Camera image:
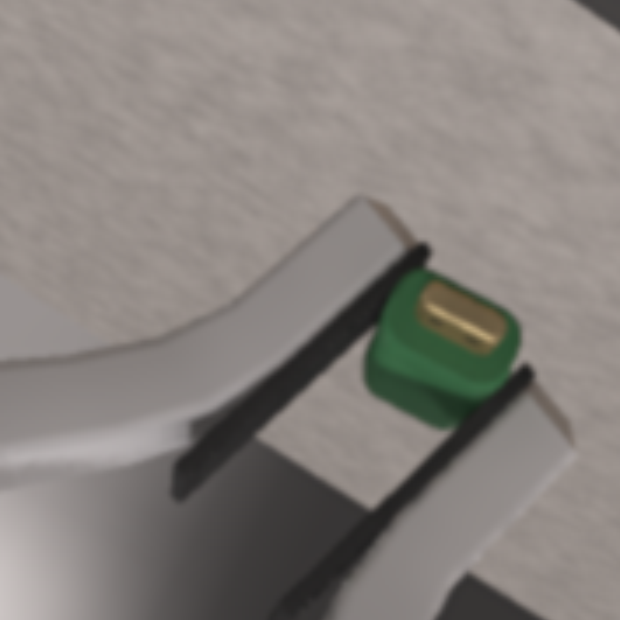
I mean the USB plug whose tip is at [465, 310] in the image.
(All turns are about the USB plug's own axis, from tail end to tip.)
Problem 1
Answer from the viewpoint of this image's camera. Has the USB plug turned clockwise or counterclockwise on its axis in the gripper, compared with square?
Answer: counterclockwise
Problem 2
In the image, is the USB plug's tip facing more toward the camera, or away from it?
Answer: toward
